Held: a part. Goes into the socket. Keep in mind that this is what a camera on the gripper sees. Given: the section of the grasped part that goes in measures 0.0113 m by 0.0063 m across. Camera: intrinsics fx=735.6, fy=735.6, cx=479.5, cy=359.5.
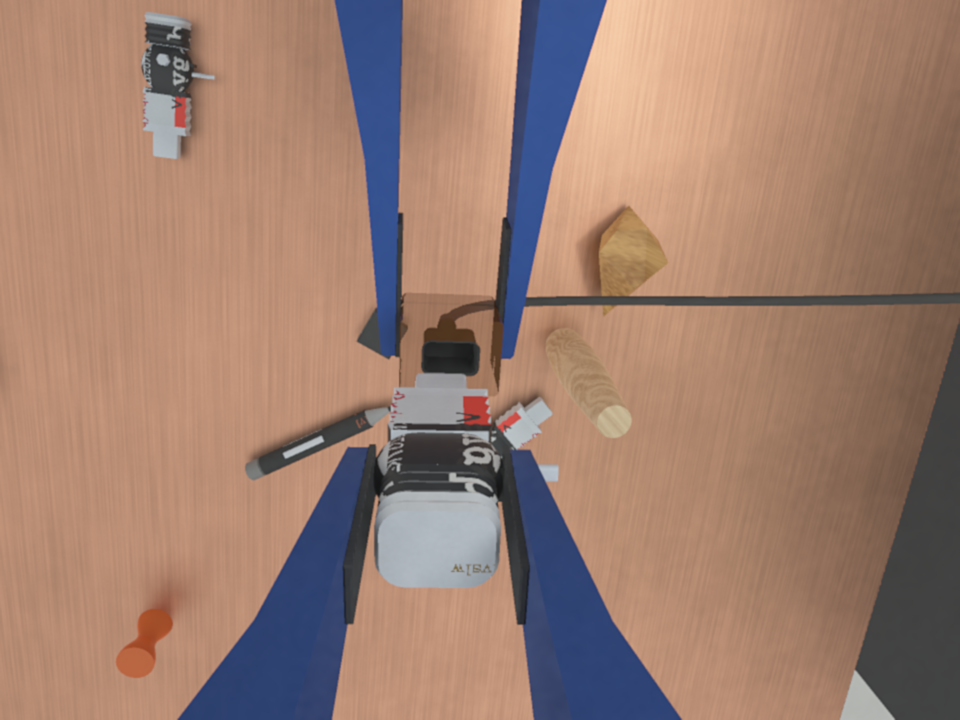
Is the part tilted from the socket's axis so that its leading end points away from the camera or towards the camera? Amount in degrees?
away, 1 degree

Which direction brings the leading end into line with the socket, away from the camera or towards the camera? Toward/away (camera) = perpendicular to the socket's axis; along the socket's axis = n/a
towards

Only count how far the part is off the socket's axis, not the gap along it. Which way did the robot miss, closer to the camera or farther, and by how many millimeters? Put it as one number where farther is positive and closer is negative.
+2.1 mm

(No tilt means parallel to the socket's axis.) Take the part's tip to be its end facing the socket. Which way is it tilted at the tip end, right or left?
right

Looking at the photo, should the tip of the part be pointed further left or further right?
It should be pointed further left.

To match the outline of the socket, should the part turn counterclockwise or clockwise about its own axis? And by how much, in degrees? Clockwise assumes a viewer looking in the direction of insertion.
clockwise, 1 degree

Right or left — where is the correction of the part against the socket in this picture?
Right

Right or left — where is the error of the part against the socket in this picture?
Left

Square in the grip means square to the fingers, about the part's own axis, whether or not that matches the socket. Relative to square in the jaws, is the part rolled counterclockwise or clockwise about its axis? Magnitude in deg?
0 degrees
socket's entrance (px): (450, 358)
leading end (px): (441, 385)
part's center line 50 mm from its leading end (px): (438, 502)

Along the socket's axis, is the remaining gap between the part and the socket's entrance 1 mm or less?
no
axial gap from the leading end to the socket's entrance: 1.08 cm
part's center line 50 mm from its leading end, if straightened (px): (451, 505)
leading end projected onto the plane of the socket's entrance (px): (439, 368)
